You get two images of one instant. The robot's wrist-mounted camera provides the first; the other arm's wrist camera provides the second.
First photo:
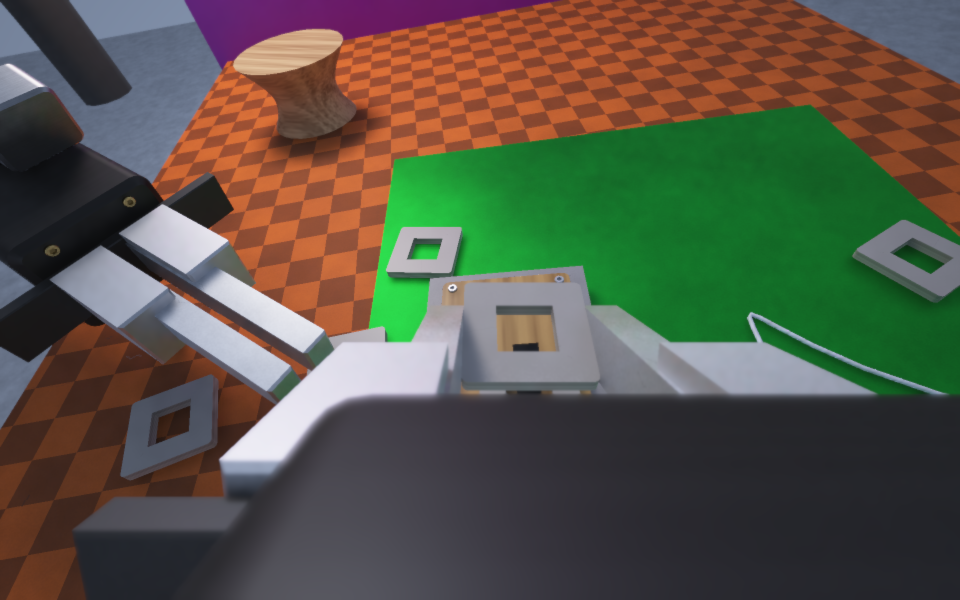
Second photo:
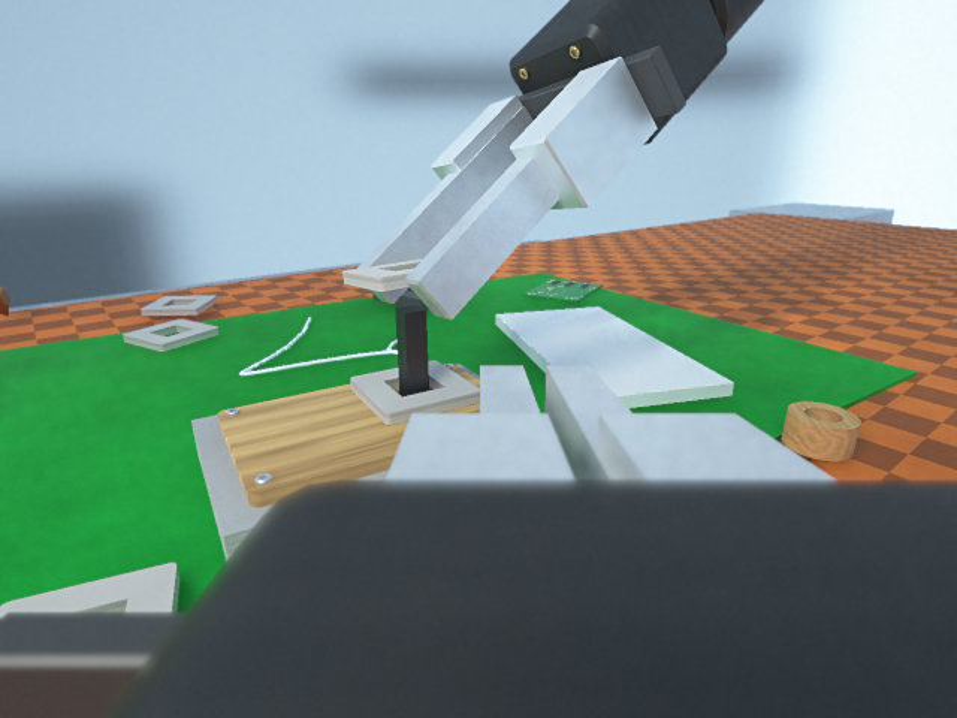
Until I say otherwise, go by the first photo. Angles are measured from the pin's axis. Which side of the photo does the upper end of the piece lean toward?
The right.
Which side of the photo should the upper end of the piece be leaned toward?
The left.
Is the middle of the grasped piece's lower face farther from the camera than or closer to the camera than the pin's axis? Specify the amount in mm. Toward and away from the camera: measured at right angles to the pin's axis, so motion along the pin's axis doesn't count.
closer, 1 mm
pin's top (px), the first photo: x=526, y=354
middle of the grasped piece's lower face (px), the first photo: x=525, y=337
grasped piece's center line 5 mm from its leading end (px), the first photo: x=526, y=327
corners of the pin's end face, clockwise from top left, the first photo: x=512, y=344, x=538, y=342, x=540, y=364, x=513, y=366
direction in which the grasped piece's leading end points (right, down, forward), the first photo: [0.00, 0.68, 0.73]
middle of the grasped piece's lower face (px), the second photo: x=411, y=279
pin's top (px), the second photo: x=410, y=308
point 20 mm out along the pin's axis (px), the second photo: x=408, y=258
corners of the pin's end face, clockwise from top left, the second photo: x=395, y=307, x=416, y=304, x=426, y=310, x=404, y=313
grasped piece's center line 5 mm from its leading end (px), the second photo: x=409, y=266
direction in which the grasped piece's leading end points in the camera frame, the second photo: [0.10, 0.96, 0.27]
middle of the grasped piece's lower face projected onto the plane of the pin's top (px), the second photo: x=412, y=308
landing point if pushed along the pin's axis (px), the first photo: x=526, y=356
